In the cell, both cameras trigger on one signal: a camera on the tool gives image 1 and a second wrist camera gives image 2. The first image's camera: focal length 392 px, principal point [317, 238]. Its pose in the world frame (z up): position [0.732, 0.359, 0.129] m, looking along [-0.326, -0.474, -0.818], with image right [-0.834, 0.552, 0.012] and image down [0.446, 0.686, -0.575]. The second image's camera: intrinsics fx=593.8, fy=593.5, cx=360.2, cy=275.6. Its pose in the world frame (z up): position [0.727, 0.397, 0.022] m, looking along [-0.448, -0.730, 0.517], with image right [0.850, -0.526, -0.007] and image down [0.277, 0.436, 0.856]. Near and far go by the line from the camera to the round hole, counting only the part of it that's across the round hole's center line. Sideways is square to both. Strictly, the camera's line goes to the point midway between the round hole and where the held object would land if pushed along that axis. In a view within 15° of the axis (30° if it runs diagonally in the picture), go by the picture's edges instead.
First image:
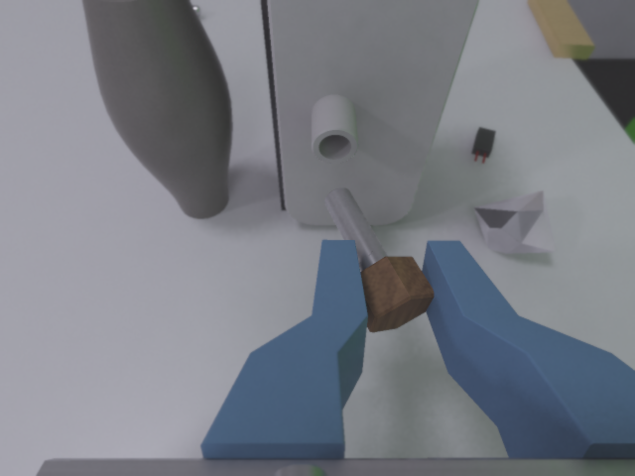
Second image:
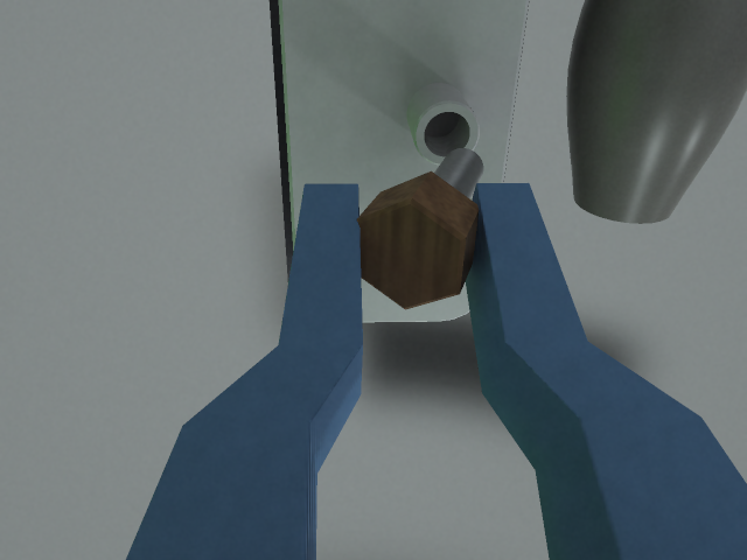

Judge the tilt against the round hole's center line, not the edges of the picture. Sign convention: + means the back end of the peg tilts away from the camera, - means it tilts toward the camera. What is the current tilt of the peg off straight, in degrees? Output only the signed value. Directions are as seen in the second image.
-11.4
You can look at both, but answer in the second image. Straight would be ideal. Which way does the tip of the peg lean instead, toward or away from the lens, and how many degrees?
Away from the lens, 11.4°
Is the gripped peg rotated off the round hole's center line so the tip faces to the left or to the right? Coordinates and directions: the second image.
right
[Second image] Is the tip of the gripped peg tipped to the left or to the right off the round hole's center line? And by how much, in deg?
right, 18.6°
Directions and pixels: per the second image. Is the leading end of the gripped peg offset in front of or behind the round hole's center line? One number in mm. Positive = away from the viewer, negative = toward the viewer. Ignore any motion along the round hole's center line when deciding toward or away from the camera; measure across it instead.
0.0
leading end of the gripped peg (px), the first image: [336, 196]
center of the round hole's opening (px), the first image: [335, 147]
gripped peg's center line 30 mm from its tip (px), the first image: [395, 302]
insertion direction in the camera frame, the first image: [0.00, -0.82, 0.57]
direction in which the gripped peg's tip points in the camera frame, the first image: [-0.37, -0.77, 0.52]
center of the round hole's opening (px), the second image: [447, 134]
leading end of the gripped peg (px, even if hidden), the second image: [463, 167]
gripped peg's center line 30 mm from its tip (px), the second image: [413, 247]
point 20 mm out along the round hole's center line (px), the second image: [466, 173]
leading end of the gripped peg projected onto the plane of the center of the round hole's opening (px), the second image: [447, 134]
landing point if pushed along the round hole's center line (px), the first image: [334, 147]
